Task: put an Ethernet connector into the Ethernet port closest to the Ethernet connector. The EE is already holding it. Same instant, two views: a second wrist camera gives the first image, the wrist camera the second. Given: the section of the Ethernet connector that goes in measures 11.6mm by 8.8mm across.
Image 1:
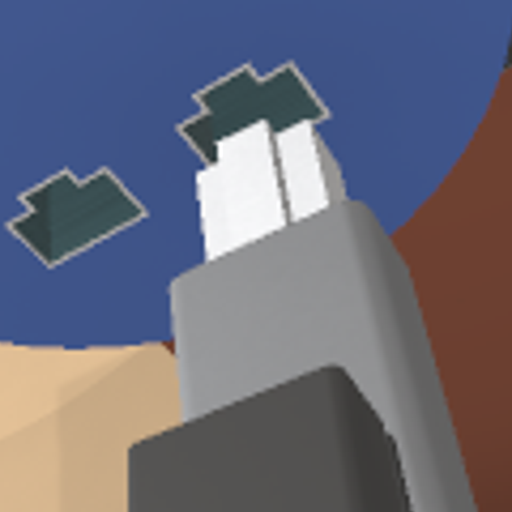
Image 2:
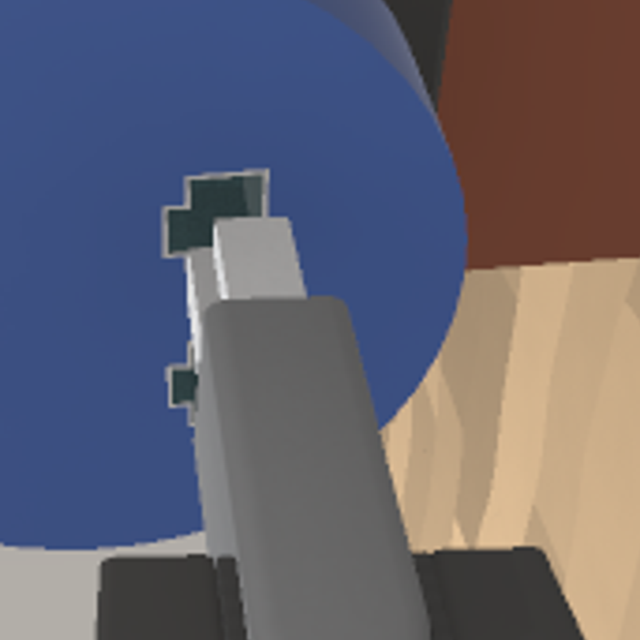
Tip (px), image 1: (266, 168)
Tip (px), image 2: (246, 265)
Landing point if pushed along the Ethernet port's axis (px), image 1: (259, 129)
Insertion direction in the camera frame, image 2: [0.01, -0.71, 0.70]
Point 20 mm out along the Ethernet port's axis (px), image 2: (250, 368)
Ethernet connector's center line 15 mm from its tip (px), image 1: (287, 278)
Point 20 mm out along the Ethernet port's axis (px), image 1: (278, 261)
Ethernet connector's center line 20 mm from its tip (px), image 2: (273, 416)
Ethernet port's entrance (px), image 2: (226, 227)
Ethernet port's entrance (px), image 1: (252, 121)
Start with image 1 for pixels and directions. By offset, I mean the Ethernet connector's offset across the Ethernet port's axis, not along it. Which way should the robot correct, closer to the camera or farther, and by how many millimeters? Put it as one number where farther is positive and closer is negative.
-1 mm
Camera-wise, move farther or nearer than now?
Nearer
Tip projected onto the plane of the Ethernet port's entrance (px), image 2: (238, 226)
